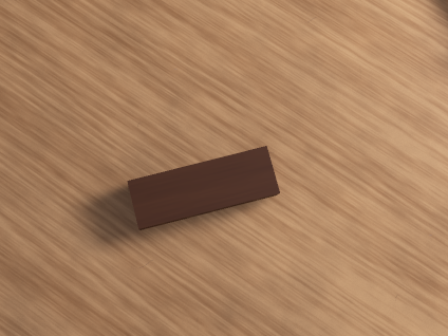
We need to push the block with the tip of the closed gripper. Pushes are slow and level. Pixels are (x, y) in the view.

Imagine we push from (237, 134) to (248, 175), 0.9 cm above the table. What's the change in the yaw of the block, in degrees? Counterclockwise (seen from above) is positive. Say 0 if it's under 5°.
-24
